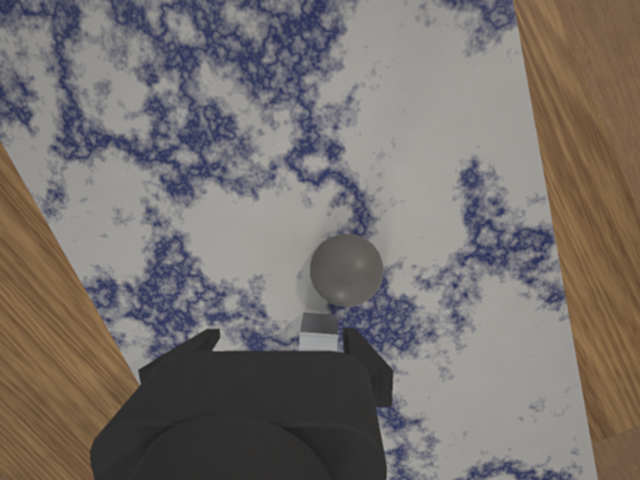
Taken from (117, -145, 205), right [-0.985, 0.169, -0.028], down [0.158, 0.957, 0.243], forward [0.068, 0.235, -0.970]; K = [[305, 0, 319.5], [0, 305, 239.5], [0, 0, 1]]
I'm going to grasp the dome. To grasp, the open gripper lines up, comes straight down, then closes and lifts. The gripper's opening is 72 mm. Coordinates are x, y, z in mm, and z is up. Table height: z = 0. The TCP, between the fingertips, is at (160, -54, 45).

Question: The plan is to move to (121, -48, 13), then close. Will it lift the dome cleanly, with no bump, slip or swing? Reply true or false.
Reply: false

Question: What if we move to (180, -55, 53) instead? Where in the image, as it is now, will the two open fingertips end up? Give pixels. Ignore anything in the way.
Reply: (181, 343) and (308, 343)

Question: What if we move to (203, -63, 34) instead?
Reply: (157, 320) and (271, 319)
